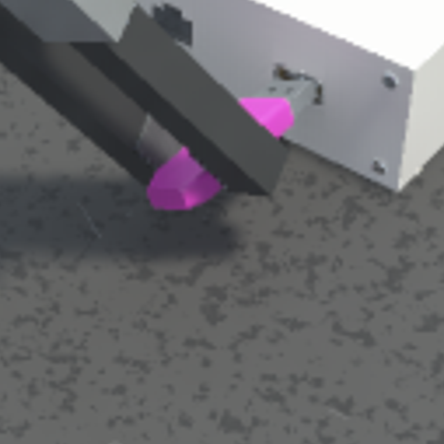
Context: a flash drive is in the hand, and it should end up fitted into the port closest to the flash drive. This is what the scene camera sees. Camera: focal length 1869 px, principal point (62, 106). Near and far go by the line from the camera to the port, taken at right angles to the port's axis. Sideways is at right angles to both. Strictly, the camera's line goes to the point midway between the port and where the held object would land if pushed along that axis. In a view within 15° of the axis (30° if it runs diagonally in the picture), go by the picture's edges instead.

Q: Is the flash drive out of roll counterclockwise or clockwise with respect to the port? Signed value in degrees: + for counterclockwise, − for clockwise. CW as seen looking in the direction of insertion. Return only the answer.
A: 24

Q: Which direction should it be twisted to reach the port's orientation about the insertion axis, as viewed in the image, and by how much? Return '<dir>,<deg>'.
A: clockwise,24

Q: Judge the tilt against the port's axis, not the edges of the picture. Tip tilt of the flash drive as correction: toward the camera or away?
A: As correction, the tip should be tilted 2° toward the camera.

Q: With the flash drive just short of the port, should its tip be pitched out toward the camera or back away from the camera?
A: Out toward the camera

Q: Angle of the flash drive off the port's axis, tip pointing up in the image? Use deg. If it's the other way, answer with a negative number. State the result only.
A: 0

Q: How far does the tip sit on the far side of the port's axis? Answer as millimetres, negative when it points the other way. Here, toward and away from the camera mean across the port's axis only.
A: 0.1

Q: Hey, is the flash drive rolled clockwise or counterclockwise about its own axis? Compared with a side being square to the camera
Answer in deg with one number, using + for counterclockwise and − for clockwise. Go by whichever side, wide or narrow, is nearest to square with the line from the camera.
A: -33
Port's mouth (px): (299, 83)
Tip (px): (295, 87)
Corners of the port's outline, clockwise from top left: (278, 65), (321, 85), (320, 102), (276, 82)
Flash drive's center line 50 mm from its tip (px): (176, 190)
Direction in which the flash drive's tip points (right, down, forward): [0.62, -0.47, 0.63]
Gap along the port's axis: 1.5 mm
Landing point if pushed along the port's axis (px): (299, 84)
